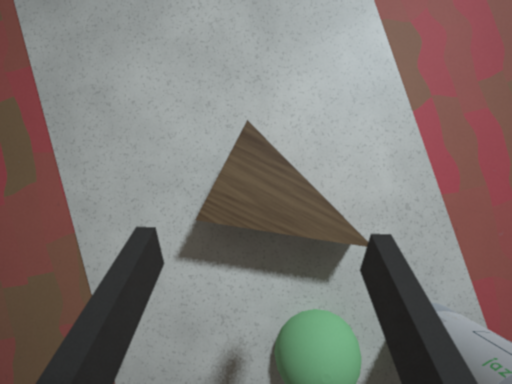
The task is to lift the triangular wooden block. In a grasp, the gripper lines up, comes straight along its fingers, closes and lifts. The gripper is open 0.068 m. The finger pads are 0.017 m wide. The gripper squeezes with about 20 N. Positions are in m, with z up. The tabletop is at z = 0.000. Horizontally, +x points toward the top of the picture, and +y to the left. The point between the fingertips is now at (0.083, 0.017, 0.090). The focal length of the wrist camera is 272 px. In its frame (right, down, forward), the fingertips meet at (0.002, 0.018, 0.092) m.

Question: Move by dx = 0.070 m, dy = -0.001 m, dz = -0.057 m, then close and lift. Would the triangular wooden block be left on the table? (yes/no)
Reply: yes

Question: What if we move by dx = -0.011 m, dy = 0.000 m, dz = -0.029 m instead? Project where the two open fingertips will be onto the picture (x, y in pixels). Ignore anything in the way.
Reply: (185, 257) and (339, 262)

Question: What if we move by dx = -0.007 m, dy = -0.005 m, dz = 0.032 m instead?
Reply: (128, 296) and (440, 308)

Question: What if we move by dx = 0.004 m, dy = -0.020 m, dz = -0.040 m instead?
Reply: (233, 222) and (375, 227)
